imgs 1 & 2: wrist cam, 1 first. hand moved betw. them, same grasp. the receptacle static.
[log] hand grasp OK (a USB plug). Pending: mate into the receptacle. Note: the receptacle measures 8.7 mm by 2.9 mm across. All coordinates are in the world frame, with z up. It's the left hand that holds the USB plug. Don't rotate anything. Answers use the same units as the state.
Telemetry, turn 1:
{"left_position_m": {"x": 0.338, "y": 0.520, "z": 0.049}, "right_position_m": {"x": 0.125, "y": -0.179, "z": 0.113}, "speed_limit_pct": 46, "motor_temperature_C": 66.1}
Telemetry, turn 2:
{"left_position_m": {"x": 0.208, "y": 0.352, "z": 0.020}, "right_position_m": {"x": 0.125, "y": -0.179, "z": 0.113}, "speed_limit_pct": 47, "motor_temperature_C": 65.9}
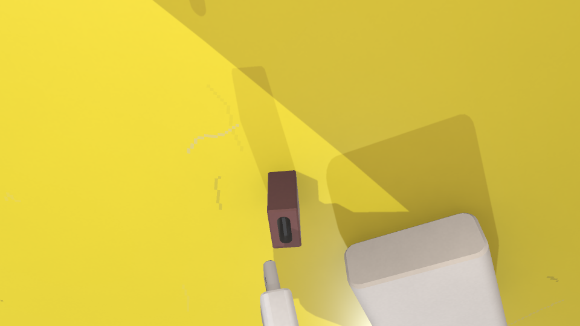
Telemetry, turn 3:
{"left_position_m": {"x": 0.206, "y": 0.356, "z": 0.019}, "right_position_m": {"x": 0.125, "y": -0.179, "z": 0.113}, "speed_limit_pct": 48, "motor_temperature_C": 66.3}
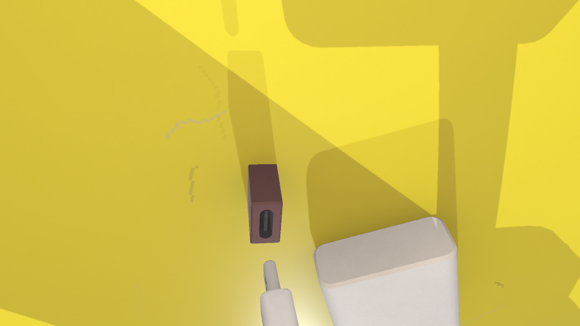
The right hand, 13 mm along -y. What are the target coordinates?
{"x": 0.125, "y": -0.192, "z": 0.113}
